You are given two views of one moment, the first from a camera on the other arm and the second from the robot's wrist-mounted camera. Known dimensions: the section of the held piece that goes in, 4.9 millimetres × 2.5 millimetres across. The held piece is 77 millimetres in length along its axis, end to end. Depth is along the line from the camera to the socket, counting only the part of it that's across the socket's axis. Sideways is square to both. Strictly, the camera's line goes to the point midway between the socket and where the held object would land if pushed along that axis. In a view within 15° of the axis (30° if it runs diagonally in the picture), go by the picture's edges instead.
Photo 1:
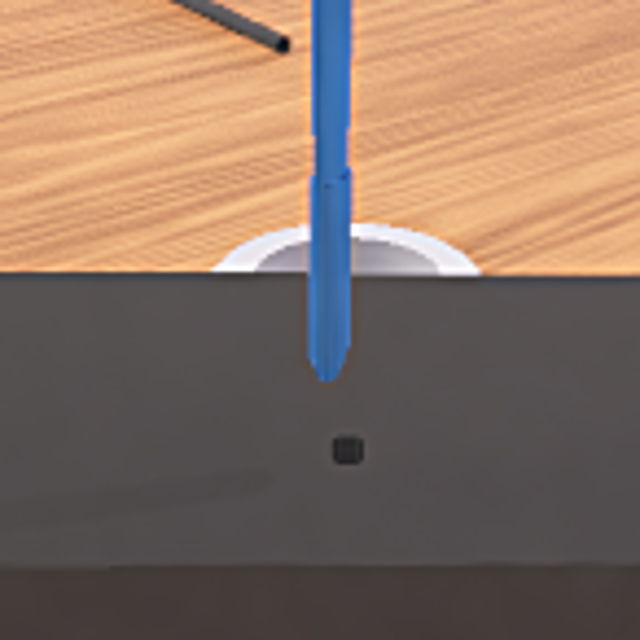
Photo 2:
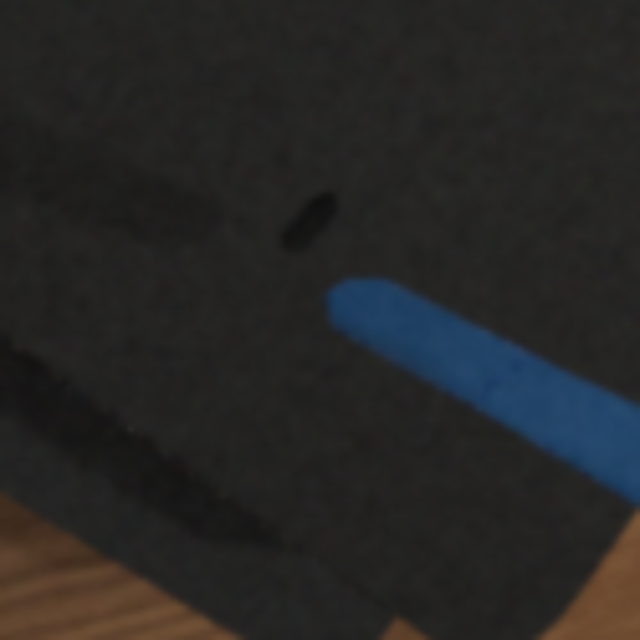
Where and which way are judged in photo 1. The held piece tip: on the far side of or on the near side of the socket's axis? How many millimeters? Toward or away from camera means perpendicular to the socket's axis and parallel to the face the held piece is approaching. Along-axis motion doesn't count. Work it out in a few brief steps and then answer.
Photo 1: tip at [329, 375], socket at [348, 450]
Photo 2: tip at [339, 292], socket at [310, 223]
Let g be the gap along the axis, d the offset away from photo 1's camera, and s the offset to the right in photo 1
s ≈ -1.7 mm
In photo 1 it looks 6.3 mm out along the axis: 0.86 g + 0.5 d = 6.3
In photo 2 it looks 3.2 mm across the axis (down is positive): -0.98 d + 0.2 s = 3.2
Solving: g = 9.4 mm, d = -3.6 mm
=> near side, 3.6 mm
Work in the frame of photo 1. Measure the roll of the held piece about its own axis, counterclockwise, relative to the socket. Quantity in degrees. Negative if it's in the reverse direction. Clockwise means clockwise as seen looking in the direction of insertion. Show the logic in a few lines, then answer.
Across its tip, its midline runs from [322, 374] to [335, 377]
Matched to the socket, that would run from [321, 375] to [336, 375]
So it's rolled about 25° clockwise
=> -25
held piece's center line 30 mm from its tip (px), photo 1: [332, 37]
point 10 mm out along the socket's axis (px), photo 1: [349, 349]
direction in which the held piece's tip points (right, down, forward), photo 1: [-0.02, 0.90, 0.43]
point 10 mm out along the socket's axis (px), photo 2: [392, 267]
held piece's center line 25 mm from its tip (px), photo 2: [581, 422]
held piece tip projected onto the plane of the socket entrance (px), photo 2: [262, 250]
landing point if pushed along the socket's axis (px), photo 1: [328, 470]
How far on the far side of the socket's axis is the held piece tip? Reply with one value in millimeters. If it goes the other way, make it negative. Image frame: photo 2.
-2.3
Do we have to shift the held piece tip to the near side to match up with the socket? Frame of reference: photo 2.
no
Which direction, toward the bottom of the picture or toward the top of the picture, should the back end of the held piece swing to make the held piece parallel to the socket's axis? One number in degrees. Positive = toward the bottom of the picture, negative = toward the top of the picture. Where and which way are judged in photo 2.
1
